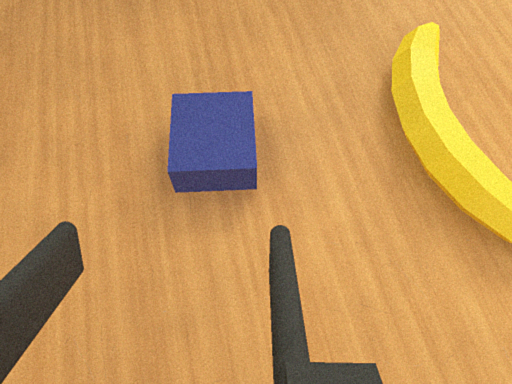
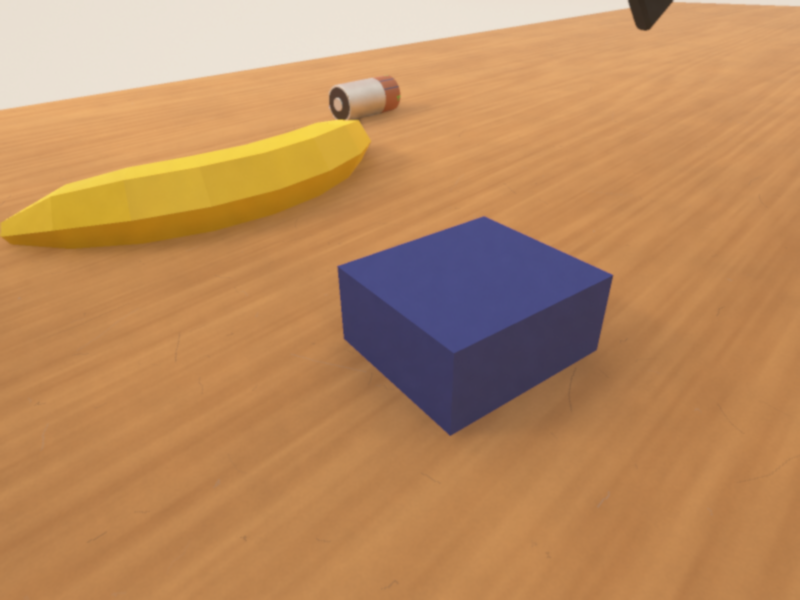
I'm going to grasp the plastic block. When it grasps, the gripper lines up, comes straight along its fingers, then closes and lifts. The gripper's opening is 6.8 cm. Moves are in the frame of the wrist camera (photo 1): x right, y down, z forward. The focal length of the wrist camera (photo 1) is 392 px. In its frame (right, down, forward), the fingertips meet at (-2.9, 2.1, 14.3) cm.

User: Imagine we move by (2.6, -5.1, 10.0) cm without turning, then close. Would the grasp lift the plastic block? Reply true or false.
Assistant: false

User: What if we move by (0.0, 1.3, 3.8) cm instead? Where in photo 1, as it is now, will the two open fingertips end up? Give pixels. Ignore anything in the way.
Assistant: (119, 264) and (267, 266)

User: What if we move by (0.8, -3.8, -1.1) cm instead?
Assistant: (90, 138) and (293, 142)

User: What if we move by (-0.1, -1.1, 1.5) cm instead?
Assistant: (96, 215) and (264, 218)

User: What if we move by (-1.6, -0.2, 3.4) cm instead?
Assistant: (79, 231) and (230, 234)
